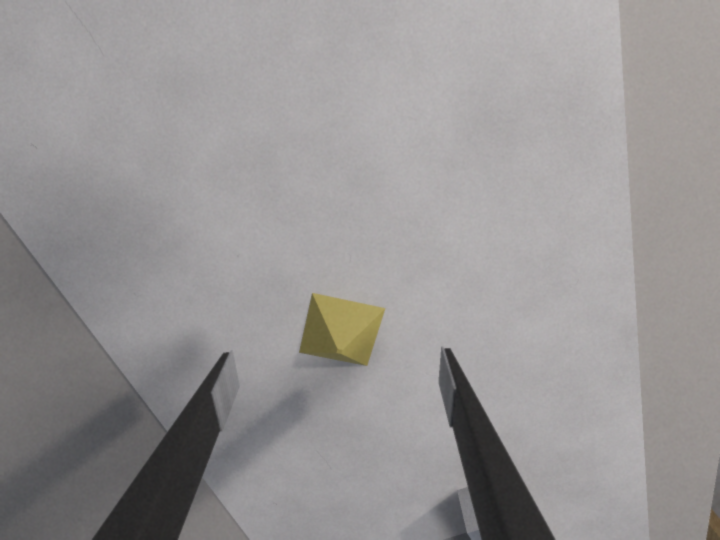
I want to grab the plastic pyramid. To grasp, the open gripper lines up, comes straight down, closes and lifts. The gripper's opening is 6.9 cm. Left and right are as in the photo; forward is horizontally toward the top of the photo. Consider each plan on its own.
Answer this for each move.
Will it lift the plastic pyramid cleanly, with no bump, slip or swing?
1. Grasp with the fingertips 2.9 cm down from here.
No.
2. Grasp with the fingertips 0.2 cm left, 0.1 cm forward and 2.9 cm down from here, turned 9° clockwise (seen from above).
No.
